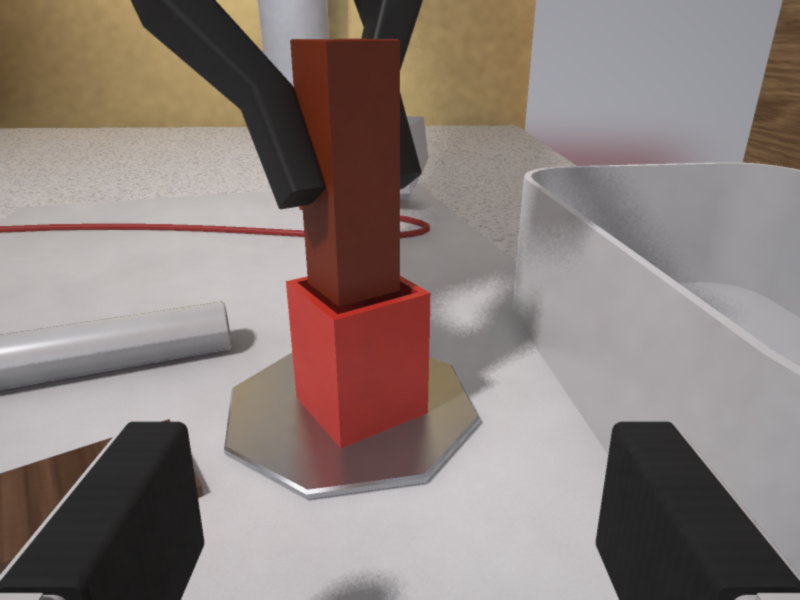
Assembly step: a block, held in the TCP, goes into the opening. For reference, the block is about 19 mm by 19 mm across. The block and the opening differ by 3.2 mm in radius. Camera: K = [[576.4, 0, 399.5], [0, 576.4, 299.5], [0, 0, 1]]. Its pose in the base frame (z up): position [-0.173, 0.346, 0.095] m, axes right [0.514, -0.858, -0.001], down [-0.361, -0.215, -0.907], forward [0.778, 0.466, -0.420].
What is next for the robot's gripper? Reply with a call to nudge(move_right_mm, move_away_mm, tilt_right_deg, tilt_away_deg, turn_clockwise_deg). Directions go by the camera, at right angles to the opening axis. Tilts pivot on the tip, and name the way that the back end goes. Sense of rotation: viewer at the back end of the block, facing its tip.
nudge(0.9, 0.8, 0, 0, 0)

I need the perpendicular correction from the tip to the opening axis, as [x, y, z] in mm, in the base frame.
[1.2, -0.3, 0.0]

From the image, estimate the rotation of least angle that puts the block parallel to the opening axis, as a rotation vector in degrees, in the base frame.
[0, 0, 0]

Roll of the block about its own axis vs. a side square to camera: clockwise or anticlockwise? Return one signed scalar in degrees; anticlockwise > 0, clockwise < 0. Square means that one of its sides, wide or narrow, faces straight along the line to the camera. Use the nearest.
+28.4

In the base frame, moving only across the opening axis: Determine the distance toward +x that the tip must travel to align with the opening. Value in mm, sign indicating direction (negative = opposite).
+1.2
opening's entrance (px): [356, 287]
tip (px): [353, 287]
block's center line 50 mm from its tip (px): [346, 101]
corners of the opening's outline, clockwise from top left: [296, 282], [371, 264], [418, 292], [337, 314]
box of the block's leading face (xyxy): [307, 270, 400, 308]
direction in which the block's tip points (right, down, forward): [0.00, 0.91, 0.42]
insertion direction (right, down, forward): [0.00, 0.91, 0.42]
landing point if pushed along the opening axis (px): [353, 288]
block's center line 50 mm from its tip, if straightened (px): [346, 101]
